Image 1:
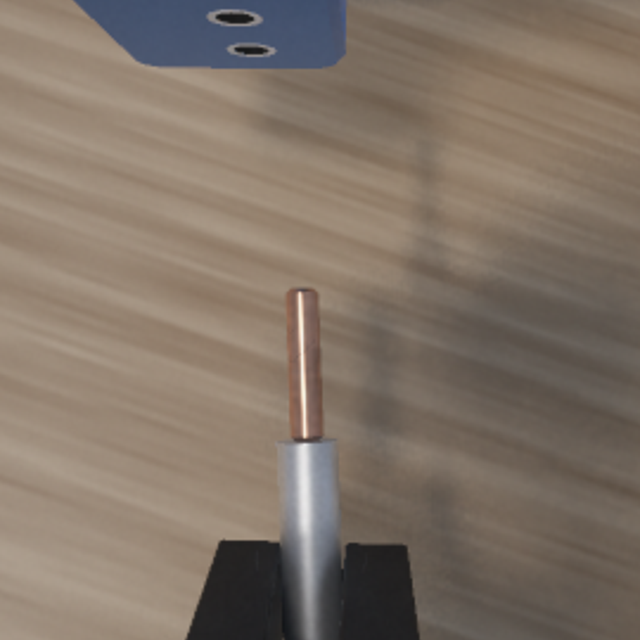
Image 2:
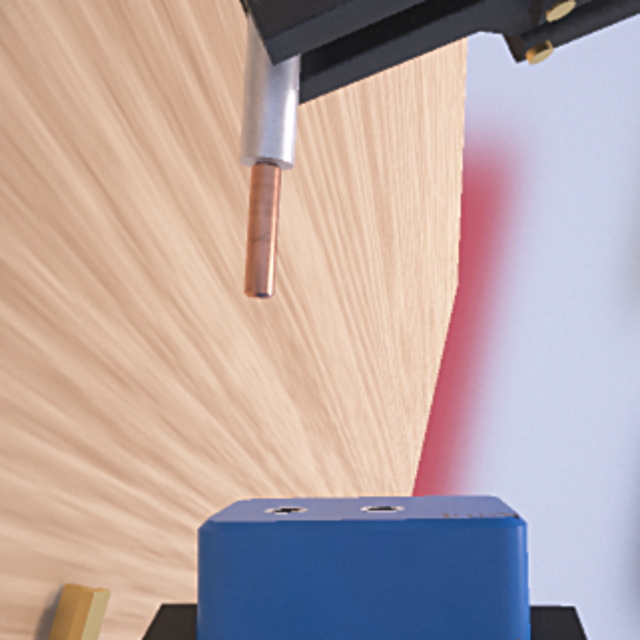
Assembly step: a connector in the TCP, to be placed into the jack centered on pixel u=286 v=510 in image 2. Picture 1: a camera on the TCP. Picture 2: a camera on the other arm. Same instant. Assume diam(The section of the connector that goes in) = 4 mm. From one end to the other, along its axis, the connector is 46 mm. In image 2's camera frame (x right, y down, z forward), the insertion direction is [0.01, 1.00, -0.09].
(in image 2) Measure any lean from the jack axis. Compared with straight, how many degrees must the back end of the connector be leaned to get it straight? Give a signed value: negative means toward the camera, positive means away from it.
+4°
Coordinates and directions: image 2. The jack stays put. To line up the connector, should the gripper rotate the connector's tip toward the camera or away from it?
Rotate the tip 4° toward the camera.
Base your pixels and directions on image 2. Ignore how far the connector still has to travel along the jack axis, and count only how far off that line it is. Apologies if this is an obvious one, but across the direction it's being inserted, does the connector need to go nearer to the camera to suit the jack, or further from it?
further
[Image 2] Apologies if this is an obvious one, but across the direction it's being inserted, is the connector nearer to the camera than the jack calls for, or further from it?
nearer
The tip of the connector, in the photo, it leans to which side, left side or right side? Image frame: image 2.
left
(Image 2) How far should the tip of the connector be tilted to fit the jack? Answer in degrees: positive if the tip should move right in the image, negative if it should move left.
+3°
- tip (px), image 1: (301, 288)
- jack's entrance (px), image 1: (251, 50)
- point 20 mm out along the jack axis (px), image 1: (247, 215)
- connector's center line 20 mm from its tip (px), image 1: (307, 458)
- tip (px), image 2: (258, 298)
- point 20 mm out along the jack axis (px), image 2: (286, 365)
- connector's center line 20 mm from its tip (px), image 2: (267, 149)
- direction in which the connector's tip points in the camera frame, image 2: [-0.05, 1.00, -0.03]
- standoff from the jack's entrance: 28.6 mm
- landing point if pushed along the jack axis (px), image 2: (258, 517)
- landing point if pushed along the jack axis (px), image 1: (306, 56)
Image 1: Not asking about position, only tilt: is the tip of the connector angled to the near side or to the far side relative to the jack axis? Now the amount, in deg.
4 deg to the far side
